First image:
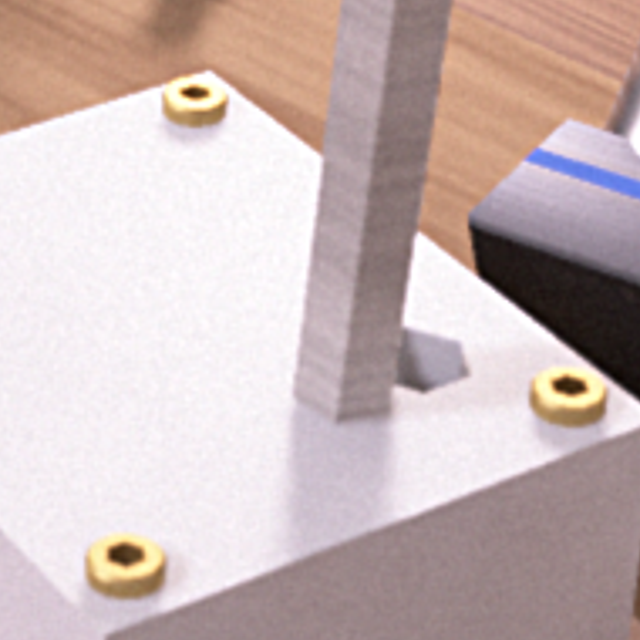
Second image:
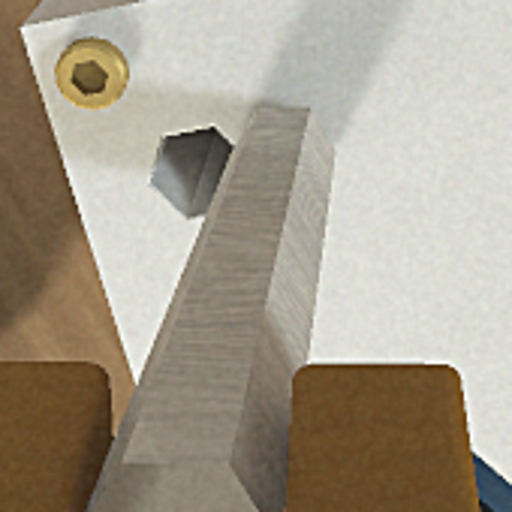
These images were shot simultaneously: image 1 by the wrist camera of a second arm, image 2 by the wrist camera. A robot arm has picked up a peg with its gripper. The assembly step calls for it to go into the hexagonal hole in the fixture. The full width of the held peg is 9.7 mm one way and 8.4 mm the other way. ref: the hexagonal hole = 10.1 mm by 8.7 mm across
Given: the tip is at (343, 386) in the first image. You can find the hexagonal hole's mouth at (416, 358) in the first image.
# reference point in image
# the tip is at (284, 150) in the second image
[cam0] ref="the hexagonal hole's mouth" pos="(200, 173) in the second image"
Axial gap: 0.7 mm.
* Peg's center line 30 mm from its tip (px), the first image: (381, 113)
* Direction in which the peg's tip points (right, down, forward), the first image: [-0.03, 0.77, 0.64]
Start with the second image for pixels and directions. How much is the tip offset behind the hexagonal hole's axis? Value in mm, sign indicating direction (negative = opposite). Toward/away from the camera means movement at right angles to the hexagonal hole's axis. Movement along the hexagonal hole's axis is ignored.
-5
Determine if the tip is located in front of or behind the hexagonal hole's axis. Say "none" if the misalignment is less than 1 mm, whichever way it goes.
In front
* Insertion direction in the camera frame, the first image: [0.00, 0.84, 0.54]
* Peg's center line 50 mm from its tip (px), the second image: (222, 378)
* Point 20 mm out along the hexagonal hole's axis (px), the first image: (432, 164)
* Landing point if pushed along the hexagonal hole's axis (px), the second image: (285, 147)
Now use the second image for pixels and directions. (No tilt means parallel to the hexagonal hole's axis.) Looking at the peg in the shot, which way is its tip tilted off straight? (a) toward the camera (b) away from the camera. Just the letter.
b
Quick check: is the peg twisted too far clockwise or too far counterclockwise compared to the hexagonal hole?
clockwise
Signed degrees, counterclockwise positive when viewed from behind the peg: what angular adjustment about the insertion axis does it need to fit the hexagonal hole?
+13
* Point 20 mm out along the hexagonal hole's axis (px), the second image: (166, 273)
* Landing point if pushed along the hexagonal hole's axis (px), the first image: (342, 393)
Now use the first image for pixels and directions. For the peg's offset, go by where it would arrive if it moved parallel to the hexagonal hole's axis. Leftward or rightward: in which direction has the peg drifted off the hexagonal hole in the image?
Leftward
